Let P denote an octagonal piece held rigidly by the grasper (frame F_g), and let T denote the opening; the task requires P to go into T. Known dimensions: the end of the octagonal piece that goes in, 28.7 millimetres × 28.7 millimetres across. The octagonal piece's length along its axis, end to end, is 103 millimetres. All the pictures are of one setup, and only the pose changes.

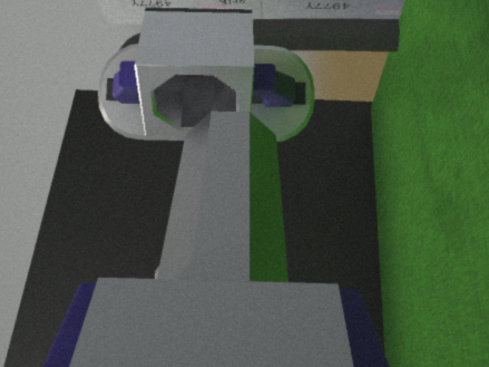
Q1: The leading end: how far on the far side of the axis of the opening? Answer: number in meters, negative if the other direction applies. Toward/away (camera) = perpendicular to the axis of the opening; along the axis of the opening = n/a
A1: -0.005

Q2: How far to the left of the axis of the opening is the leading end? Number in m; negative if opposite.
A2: -0.013

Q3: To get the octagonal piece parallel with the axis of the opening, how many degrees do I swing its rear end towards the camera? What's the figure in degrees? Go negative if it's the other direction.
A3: -21

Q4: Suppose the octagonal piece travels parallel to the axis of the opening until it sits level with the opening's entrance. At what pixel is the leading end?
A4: (231, 97)

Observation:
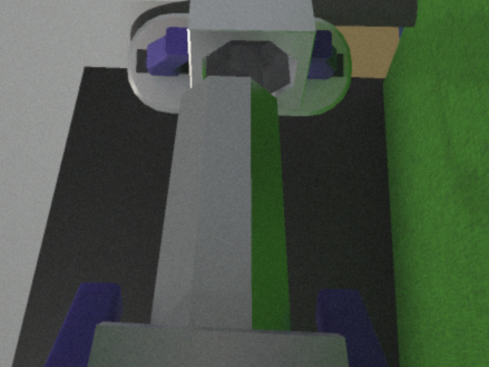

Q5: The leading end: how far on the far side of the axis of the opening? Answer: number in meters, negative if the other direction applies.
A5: -0.005

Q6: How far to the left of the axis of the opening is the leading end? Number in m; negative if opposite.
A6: 0.007

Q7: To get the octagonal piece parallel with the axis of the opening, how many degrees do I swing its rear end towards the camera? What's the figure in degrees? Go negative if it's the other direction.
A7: -7

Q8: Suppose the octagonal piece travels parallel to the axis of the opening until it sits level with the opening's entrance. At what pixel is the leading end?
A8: (229, 63)

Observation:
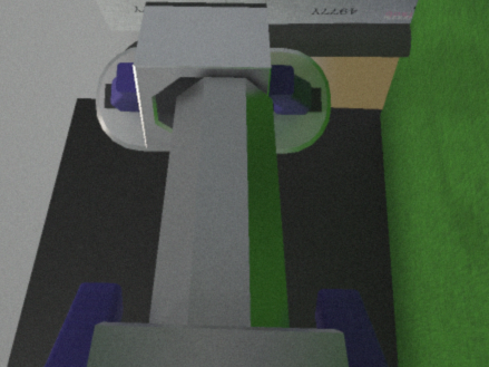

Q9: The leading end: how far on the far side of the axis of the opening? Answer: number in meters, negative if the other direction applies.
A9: -0.003

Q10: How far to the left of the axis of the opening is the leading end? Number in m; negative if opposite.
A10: -0.006

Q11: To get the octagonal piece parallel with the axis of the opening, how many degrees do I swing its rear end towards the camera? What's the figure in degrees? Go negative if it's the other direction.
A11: -4

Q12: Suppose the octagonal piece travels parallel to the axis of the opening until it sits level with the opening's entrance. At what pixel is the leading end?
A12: (224, 106)

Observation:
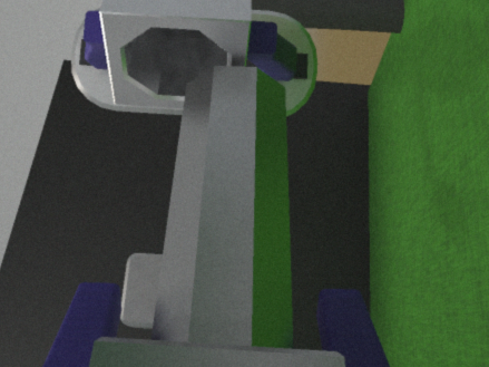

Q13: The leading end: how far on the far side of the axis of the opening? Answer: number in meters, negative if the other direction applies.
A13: 0.009

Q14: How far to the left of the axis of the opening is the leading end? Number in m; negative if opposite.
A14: -0.018

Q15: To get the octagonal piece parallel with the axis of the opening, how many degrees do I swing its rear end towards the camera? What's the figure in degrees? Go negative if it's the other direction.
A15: -1

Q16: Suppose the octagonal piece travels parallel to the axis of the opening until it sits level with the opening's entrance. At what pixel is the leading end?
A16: (235, 92)

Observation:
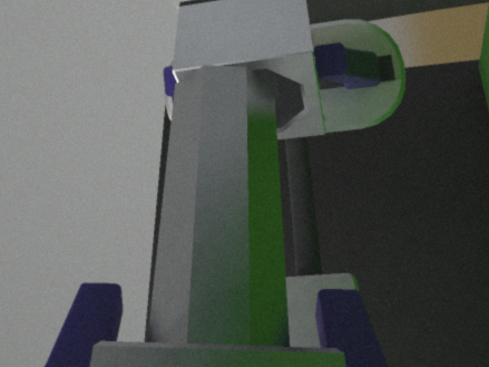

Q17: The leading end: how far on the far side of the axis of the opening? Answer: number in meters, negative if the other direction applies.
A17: -0.004

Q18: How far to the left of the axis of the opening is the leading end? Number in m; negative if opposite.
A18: 0.009

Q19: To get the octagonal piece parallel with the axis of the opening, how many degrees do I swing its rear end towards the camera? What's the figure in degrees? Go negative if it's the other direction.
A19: 0

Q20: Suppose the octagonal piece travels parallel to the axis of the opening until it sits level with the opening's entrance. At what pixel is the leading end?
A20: (224, 97)
